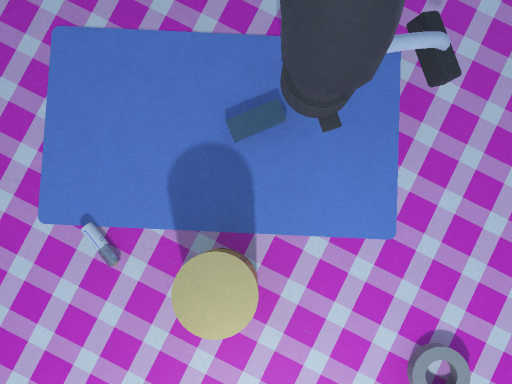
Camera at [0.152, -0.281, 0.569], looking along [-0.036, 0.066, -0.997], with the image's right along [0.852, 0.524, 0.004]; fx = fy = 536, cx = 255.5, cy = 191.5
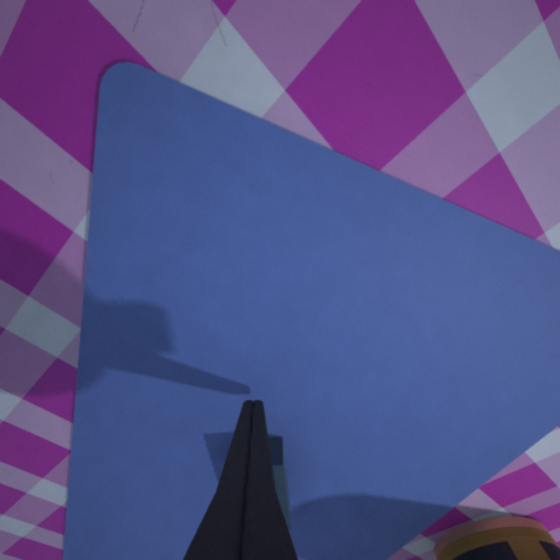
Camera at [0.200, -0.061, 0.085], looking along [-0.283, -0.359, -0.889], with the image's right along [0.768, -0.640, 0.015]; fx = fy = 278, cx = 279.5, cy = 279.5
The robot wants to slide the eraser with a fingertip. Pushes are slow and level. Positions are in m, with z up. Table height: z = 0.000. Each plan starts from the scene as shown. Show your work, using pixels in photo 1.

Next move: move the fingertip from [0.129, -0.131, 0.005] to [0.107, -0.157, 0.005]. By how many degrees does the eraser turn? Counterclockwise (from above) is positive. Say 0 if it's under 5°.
Center of mass: [256, 120]
Path: [308, 101] to [278, 111]
Looking along the push, its line passes 0.002 m right of the center of mass.
That leaves almost no lever to turn it.
Answer: 0

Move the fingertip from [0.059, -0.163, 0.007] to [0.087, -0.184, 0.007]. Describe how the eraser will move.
Center of mass: [256, 120]
Path: [236, 91] to [249, 122]
Looking along the push, its line passes 0.007 m right of the center of mass.
Pushing on the right turns it counterclockwise.
Answer: It slides, and turns counterclockwise by about 20° (seen from above).

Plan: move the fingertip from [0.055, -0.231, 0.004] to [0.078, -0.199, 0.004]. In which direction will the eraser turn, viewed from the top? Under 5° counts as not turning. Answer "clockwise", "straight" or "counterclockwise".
Center of mass: [256, 120]
Path: [200, 144] to [234, 130]
The line of the push goes through the center of mass.
That leaves almost no lever to turn it.
Answer: straight

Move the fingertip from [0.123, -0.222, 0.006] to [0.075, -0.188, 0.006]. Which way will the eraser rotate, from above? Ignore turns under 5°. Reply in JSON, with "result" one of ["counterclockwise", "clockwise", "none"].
Center of mass: [256, 120]
Path: [259, 169] to [237, 119]
Looking along the push, its line passes 0.017 m left of the center of mass.
Pushing on the left turns it clockwise.
Answer: {"result": "clockwise"}
